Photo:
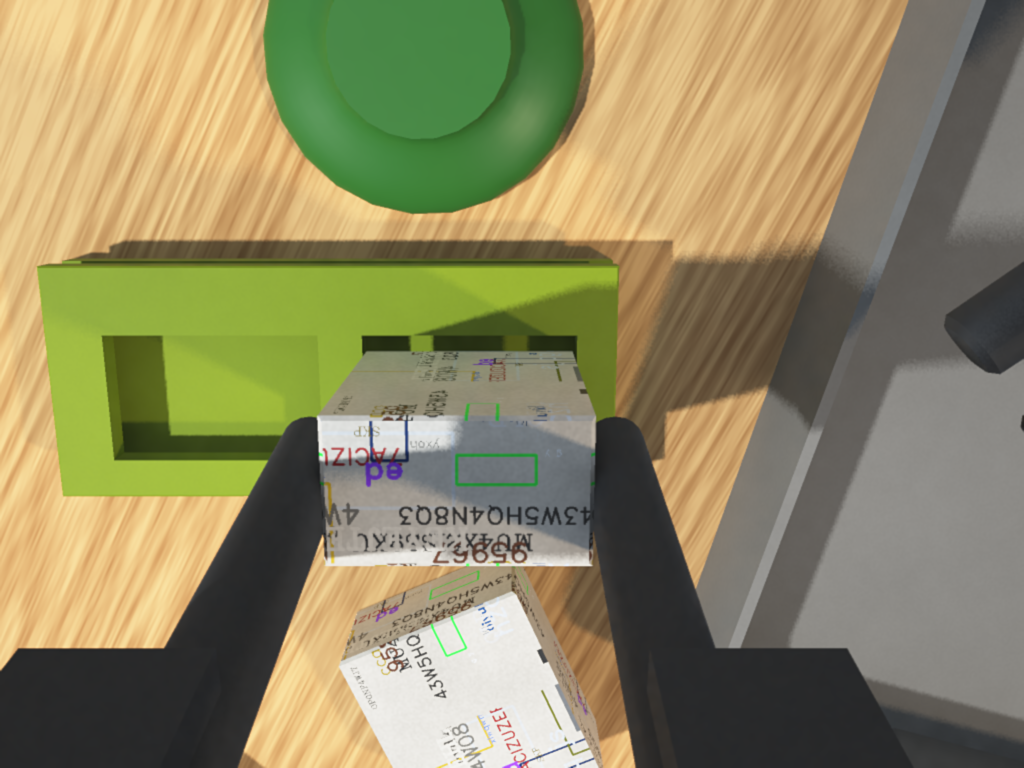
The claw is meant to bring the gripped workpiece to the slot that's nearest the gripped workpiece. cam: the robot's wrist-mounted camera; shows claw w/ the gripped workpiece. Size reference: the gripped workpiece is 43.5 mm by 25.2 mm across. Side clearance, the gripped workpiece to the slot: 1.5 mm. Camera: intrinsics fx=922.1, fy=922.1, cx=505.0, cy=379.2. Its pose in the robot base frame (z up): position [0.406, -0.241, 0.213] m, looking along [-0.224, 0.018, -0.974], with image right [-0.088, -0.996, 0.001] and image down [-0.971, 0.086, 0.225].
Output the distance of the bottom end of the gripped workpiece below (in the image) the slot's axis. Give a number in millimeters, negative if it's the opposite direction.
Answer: 1.2

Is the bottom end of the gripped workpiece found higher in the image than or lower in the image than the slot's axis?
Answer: Lower
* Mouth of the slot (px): (470, 398)
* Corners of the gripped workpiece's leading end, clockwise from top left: (370, 354), (568, 354), (567, 461), (373, 461)
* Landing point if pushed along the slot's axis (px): (470, 404)
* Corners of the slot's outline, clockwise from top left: (361, 335), (577, 335), (575, 460), (366, 460)
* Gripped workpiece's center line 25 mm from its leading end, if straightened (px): (465, 442)
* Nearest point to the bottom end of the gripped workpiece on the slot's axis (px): (469, 402)
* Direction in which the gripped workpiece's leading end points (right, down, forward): [0.00, -0.22, 0.98]

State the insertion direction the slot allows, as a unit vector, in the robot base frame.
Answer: [0.00, 0.00, -1.00]
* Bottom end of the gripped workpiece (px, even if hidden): (470, 408)

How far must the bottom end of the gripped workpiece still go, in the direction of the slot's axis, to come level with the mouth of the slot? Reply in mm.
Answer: Unclear from nearly end-on: about 0 to 21 mm. A side view would settle it.

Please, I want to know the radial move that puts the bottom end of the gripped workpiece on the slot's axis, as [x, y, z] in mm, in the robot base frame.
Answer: [1.3, 0.0, 0.0]

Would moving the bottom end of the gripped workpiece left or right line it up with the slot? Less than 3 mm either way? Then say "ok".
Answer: ok
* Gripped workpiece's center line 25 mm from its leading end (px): (465, 441)
